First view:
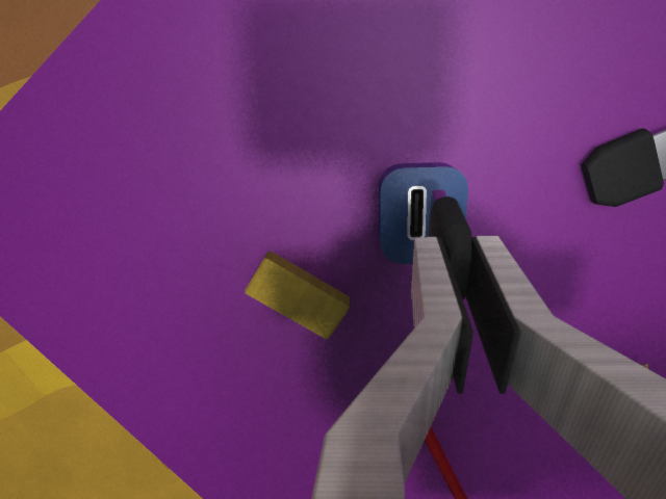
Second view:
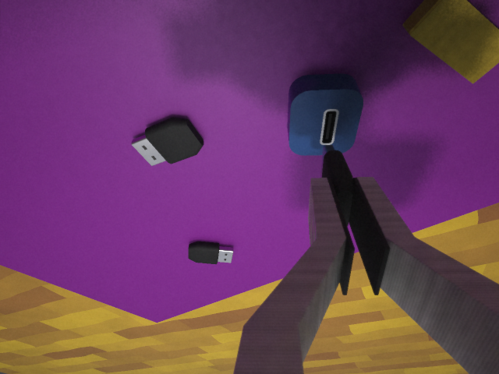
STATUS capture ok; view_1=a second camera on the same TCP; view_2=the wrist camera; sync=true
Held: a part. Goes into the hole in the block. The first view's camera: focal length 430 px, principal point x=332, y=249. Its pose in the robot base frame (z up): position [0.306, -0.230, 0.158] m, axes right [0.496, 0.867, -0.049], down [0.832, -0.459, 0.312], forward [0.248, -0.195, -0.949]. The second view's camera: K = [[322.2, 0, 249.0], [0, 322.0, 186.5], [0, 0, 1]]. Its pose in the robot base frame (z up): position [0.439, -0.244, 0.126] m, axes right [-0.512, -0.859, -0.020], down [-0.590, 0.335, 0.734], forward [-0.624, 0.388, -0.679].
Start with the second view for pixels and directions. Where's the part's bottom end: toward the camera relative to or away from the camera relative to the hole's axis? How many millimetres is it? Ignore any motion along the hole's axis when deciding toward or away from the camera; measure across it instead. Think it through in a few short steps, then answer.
The second view: tip at x=326, y=163, hole at x=329, y=127
The first view: tip at x=436, y=215, hole at x=416, y=213
Let g be the gap along the axis, d the offset away from the second view's camera, and s the offset to the right in the second view
s ≈ -4.2 mm
In the second view it looks 13.8 mm out along the axis: 0.62 g + 0.78 d + 0.02 s = 13.8
In the first view it looks 3.4 mm out along the axis: 0.27 g - 0.93 d - 0.23 s = 3.4
Solving: g = 18.8 mm, d = 2.8 mm
Answer: away, 2.8 mm

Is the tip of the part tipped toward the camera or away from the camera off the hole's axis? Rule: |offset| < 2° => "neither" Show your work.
Tip at x=326, y=163
30 mm back along its center line: x=341, y=206
If it were straight, that would be at x=338, y=222
The difference has a component of 12.8 px toward the camera
At about 1.77 px/mm, that's 12.8 / 1.77 = 7.2 mm
Its back end leans asin(7.2 / 30) = 14° that way, so its tip points away from the camera
Answer: away

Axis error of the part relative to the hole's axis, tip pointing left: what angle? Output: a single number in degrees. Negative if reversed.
4
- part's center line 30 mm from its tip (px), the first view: x=456, y=272
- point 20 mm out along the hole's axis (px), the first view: x=425, y=228
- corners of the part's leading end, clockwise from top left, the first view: x=431, y=189, x=445, y=189, x=440, y=238, x=427, y=239
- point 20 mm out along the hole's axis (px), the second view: x=336, y=158
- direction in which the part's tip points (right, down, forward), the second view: [0.04, -0.54, 0.84]
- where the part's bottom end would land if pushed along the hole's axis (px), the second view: x=320, y=135
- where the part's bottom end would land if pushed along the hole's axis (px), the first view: x=426, y=202
